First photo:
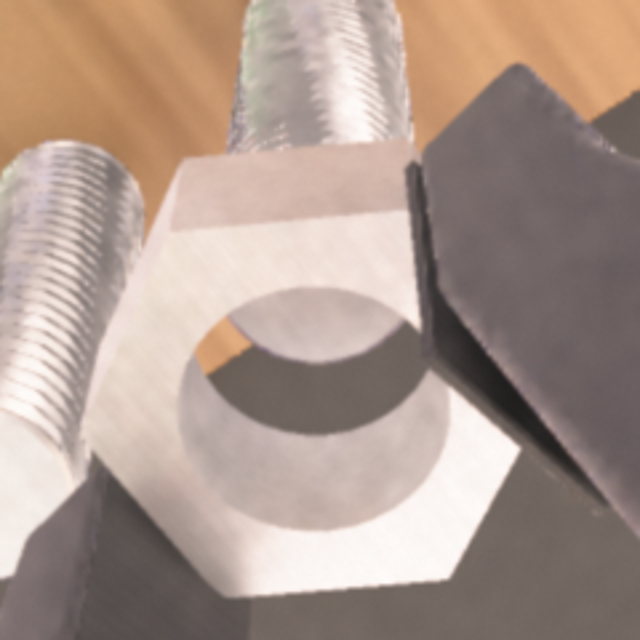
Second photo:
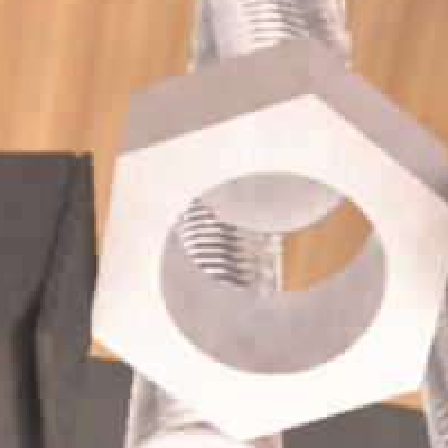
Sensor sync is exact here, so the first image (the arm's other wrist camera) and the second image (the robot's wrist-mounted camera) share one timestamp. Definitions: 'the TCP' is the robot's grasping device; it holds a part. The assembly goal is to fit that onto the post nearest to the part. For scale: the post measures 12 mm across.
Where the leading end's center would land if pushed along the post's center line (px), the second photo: (272, 155)
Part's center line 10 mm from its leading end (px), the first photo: (314, 410)
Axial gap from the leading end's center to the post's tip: 7 mm
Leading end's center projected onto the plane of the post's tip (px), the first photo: (316, 272)
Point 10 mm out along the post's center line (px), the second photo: (271, 224)
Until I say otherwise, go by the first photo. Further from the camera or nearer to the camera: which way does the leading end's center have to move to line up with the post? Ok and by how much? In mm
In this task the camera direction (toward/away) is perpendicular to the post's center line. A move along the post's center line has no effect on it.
0 mm
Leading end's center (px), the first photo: (315, 324)
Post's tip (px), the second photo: (271, 157)
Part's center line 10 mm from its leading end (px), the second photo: (273, 275)
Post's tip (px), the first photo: (316, 269)
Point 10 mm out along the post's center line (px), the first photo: (313, 346)
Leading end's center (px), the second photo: (273, 200)
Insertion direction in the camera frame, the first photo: [0.01, -0.44, 0.90]
